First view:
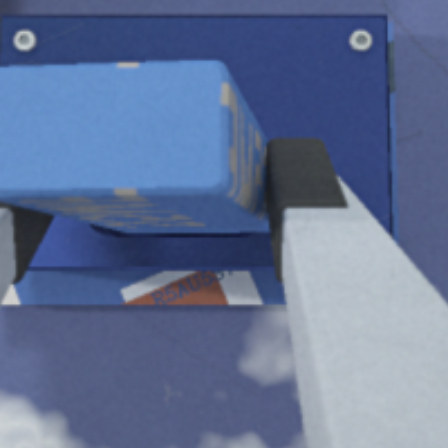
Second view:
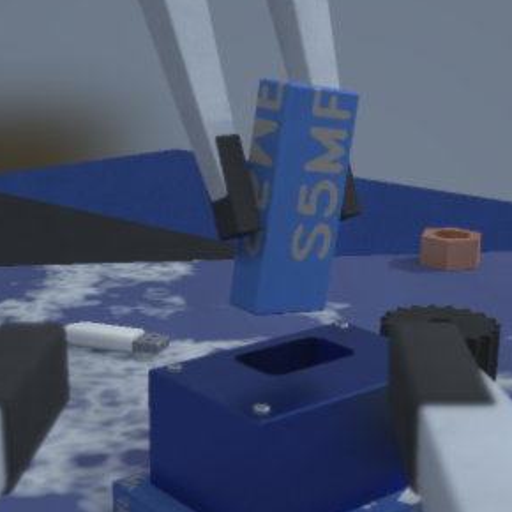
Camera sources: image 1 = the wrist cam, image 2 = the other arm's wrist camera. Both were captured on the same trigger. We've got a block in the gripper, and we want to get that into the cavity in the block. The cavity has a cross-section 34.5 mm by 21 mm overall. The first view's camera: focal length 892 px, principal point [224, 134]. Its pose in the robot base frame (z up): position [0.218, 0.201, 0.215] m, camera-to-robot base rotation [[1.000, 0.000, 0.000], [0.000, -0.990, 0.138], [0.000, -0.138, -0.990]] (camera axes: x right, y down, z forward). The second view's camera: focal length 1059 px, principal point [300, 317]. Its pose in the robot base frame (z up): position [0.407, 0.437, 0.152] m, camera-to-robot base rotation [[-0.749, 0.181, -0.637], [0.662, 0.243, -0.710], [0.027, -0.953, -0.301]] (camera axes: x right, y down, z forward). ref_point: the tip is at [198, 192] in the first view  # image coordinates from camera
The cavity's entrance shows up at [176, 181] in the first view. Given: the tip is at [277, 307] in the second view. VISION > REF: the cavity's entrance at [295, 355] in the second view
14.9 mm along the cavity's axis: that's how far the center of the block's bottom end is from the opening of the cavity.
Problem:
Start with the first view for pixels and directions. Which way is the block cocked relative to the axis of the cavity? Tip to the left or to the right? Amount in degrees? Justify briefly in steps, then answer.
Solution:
Tip at [198, 192]
50 mm back along its center line: [129, 148]
If it were straight, that would be at [187, 161]
The difference has a component of 58.6 px to the left
At about 8.49 px/mm, that's 58.6 / 8.49 = 6.9 mm
Its top leans asin(6.9 / 50) = 8° that way, so its tip points to the right
Answer: 8 degrees right

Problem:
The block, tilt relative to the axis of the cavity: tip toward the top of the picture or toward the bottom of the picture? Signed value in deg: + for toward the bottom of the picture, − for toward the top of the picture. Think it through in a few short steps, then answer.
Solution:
Tip at [198, 192]
50 mm back along its center line: [129, 148]
If it were straight, that would be at [187, 161]
The difference has a component of 13.2 px toward the top of the picture
At about 8.43 px/mm, that's 13.2 / 8.43 = 1.6 mm
Its top leans asin(1.6 / 50) = 2° that way, so its tip points toward the bottom of the picture
Answer: 2

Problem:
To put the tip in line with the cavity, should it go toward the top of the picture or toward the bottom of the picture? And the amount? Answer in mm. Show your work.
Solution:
Tip at [198, 192], cavity at [176, 181]
Gap along the axis ≈ 14.9 mm
Pushed straight in, it lands at [201, 198]
Its miss has a component of 17.1 px toward the bottom of the picture
Scale that way ≈ 5.27 px/mm
Offset = 17.1 / 5.27 = 3.2 mm
Answer: 3.2 mm up
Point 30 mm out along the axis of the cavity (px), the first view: [166, 164]
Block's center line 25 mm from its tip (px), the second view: [289, 223]
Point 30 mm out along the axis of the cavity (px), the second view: [297, 257]
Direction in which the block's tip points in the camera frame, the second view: [-0.15, 0.96, 0.23]
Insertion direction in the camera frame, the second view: [-0.03, 0.95, 0.30]
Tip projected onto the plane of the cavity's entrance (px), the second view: [276, 355]
